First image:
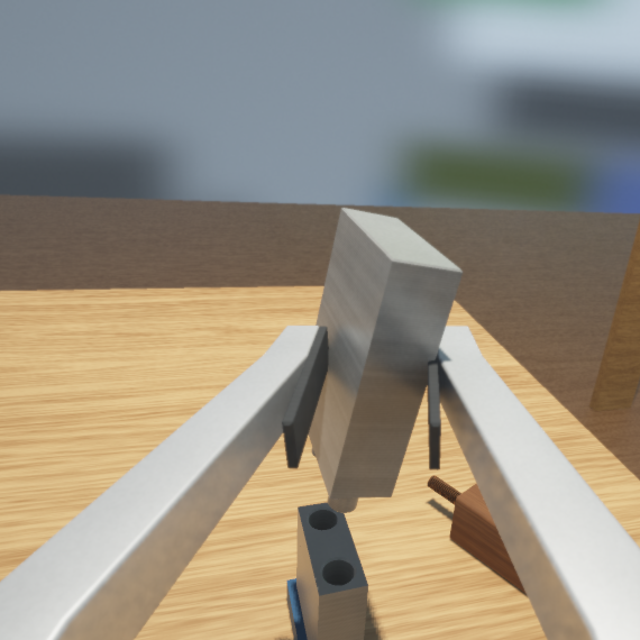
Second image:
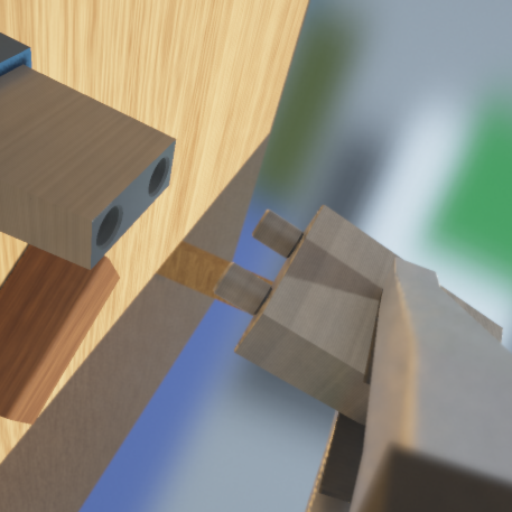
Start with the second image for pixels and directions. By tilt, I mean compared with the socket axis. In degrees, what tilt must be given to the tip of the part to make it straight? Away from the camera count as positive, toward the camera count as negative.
+5.7°
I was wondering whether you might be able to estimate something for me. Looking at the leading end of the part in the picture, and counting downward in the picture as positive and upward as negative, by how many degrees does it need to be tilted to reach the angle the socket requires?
+8.0°
